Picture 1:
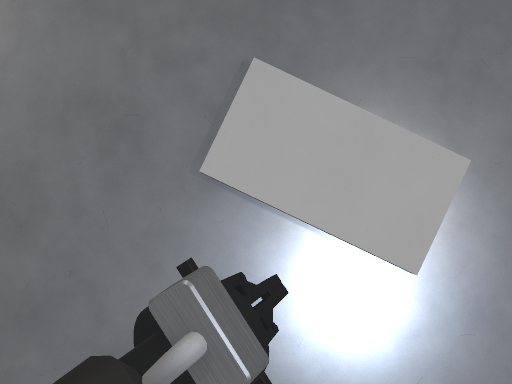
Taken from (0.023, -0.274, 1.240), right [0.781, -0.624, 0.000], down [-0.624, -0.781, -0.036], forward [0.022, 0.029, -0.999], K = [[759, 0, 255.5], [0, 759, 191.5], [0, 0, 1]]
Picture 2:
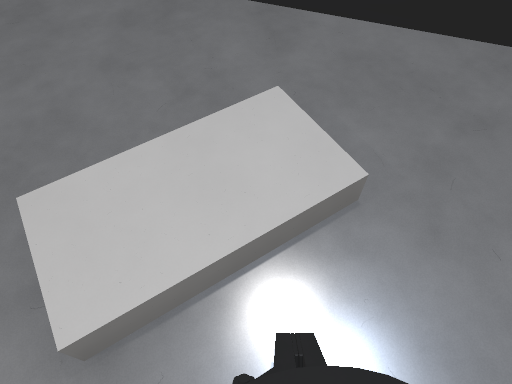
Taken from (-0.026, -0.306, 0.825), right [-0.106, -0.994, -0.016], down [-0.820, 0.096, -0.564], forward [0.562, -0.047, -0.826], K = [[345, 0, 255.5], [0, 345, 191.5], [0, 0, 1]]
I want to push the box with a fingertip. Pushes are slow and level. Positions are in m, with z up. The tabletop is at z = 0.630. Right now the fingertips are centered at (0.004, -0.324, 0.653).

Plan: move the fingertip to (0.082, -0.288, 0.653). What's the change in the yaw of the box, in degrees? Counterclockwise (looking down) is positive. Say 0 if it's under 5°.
0

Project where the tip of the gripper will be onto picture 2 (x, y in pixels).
(209, 208)
